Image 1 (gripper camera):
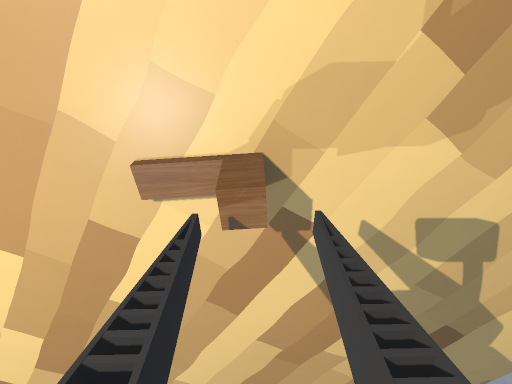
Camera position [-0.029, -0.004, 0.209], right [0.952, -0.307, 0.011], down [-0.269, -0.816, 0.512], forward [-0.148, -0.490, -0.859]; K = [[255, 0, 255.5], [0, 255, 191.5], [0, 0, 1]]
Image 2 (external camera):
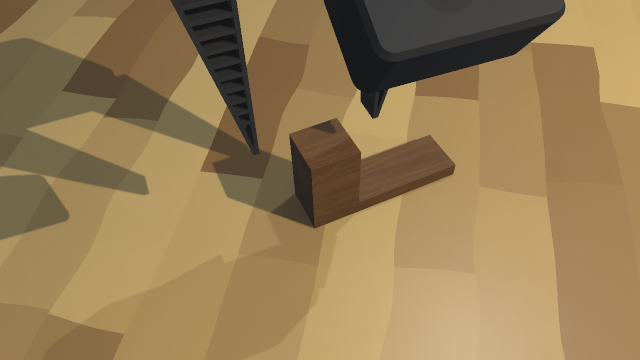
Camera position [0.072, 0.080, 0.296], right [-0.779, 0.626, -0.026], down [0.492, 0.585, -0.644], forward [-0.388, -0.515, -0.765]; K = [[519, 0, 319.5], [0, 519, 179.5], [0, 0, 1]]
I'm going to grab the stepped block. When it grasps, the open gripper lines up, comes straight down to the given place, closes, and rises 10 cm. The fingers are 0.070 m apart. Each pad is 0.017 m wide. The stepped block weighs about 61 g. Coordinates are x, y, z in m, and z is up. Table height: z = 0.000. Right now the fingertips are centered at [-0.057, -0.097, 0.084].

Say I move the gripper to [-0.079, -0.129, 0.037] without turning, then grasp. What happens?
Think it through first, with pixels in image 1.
Open fingertips: [201, 225] and [283, 223]
Their height above the table: 0.037 m
Way in: clear.
Between the pads: nothing. They close 0.005 m to the side of it.
Answer: The fingers miss it, and close on air.

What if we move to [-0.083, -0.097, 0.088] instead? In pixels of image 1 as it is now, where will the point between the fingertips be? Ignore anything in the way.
[217, 236]

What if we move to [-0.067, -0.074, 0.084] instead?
[228, 198]

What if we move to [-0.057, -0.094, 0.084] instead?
[256, 220]

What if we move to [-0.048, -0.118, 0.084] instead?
[279, 245]

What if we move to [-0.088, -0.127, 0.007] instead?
[234, 205]

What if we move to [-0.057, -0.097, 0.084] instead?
[256, 223]

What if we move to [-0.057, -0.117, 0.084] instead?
[266, 247]

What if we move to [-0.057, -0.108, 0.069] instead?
[261, 222]
